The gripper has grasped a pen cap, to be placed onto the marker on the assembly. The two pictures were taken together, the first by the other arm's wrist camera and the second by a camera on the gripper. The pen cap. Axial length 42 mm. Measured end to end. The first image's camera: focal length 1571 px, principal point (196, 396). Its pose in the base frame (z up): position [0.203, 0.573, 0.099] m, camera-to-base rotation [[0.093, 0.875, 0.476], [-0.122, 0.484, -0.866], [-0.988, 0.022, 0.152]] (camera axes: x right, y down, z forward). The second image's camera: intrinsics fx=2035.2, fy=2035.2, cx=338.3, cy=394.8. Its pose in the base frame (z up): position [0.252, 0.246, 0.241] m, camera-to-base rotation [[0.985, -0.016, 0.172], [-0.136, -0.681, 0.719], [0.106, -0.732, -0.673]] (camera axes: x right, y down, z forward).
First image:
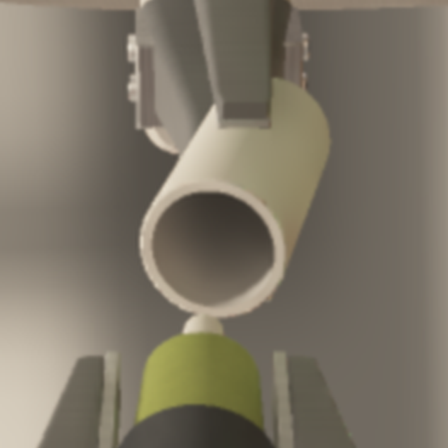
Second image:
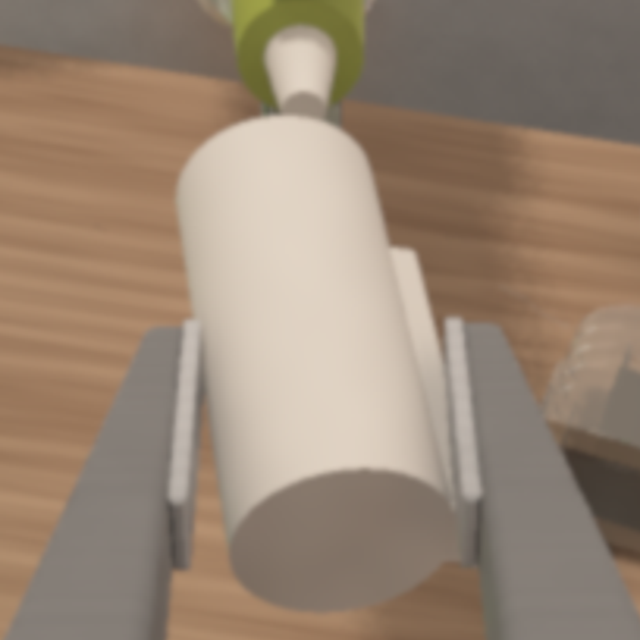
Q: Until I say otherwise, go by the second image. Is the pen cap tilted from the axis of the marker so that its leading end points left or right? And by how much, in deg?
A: Left, 6 degrees
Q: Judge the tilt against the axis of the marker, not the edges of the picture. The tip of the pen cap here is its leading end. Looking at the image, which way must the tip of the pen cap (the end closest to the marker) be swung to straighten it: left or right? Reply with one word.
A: right
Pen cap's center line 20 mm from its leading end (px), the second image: (304, 343)
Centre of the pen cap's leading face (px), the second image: (274, 190)
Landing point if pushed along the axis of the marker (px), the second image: (271, 118)
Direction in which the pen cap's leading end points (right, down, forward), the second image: [-0.15, -0.73, 0.66]
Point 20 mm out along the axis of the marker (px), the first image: (207, 246)
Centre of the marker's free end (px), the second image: (303, 110)
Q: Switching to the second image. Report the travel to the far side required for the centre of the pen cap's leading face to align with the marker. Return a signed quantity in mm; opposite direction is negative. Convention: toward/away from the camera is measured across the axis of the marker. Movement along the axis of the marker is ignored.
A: -0.7
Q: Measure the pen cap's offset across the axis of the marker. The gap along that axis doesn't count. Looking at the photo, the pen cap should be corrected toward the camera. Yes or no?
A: Yes
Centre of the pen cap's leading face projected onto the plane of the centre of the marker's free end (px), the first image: (210, 306)
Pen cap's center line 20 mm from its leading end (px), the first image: (241, 192)
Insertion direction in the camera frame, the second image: [-0.04, -0.62, 0.79]
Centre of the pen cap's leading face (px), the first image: (212, 250)
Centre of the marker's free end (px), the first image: (203, 330)
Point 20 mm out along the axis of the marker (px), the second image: (310, 222)
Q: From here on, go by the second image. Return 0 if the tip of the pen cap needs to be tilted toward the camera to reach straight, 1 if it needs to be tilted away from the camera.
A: 1
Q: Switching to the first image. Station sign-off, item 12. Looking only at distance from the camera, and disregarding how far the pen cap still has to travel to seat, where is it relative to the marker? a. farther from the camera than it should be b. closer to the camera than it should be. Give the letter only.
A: b
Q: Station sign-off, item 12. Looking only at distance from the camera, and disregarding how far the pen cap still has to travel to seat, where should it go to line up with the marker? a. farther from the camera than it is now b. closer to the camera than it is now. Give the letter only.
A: a
